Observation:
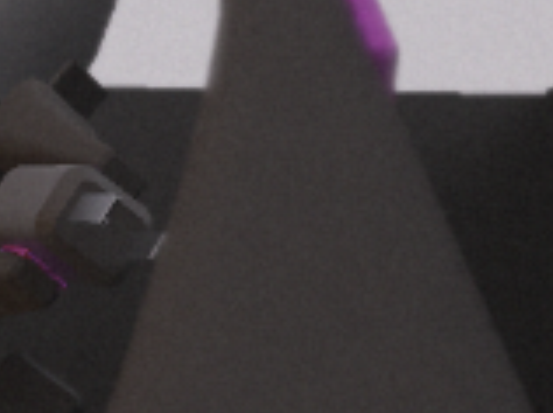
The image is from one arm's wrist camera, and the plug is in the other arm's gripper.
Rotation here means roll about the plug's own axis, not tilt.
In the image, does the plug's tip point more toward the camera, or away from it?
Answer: Toward
